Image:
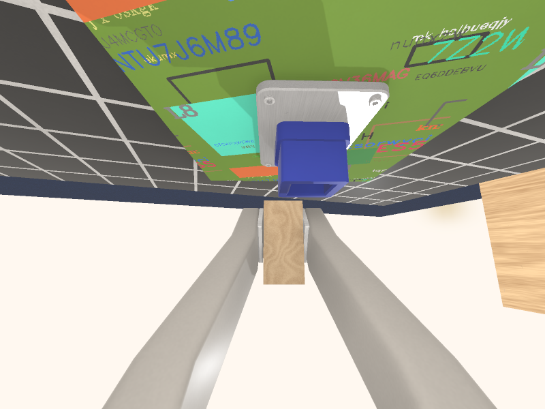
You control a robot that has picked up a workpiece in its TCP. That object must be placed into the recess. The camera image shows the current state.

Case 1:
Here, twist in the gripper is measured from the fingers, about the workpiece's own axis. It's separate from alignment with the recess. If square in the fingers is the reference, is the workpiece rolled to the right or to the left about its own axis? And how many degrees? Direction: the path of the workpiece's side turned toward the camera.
2 deg right
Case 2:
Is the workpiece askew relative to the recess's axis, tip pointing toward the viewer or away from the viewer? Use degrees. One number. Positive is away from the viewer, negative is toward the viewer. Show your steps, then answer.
If it were straight, the workpiece would be seen about 78° from end-on
It's seen about 78° from end-on
Its rear end leans 78 - 78 = 0°
=> 0
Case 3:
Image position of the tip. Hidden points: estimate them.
[281, 204]
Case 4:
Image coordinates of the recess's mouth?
[309, 190]
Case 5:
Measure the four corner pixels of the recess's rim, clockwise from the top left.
[292, 184], [335, 184], [324, 195], [288, 195]
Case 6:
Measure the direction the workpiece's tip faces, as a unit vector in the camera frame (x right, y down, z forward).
[0.00, -0.98, 0.20]
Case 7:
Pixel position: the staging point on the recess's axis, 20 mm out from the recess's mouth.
[310, 228]
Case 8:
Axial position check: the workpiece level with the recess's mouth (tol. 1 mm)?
No
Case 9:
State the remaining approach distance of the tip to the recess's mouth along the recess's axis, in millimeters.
6.4 mm
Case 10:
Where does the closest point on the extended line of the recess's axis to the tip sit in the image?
[309, 202]
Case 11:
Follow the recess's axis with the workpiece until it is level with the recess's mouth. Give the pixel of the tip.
[281, 193]
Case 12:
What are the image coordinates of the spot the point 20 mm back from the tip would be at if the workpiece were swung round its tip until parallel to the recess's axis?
[282, 241]
